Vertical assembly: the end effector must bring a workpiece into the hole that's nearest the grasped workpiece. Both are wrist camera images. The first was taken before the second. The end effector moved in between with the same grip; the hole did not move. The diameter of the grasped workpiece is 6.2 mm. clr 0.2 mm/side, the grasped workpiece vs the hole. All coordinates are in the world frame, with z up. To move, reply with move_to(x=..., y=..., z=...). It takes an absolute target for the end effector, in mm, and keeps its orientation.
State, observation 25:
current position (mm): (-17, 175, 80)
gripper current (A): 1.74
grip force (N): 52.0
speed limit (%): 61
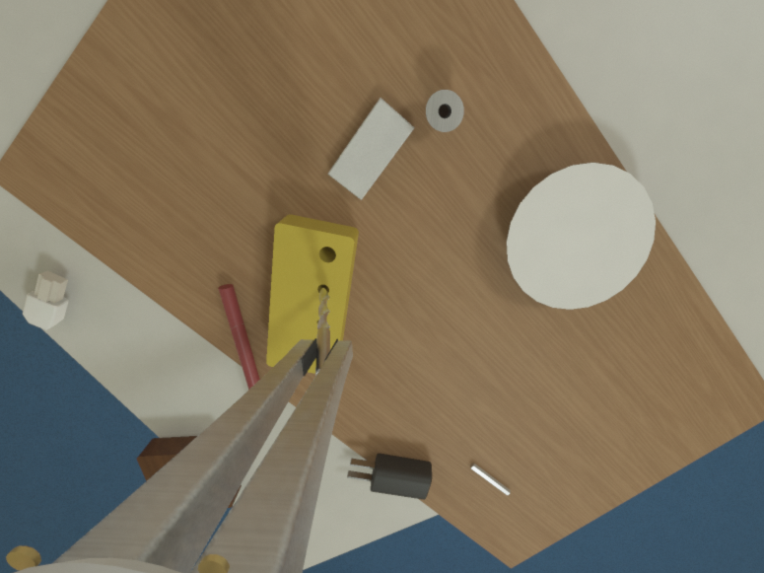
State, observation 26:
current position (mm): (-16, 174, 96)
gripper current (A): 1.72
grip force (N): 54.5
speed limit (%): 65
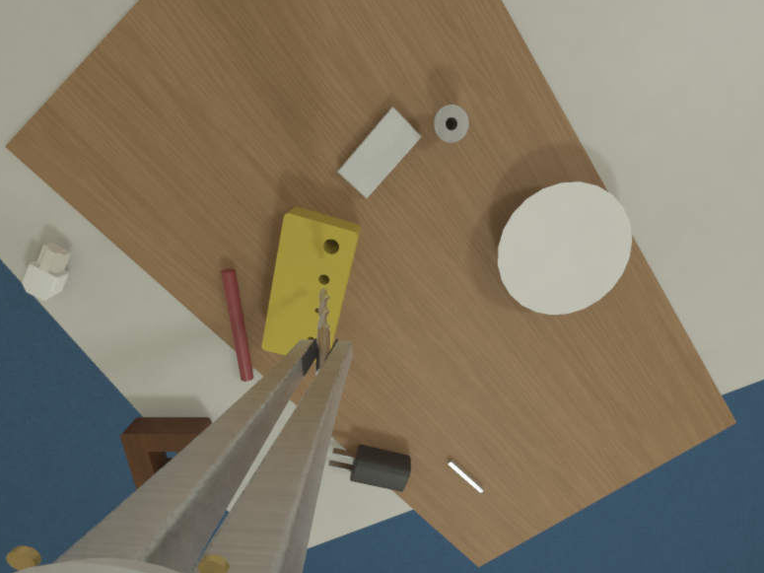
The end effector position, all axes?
(-16, 174, 96)
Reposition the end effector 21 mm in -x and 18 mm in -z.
move_to(x=-37, y=174, z=78)
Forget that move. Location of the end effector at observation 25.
(-17, 175, 80)
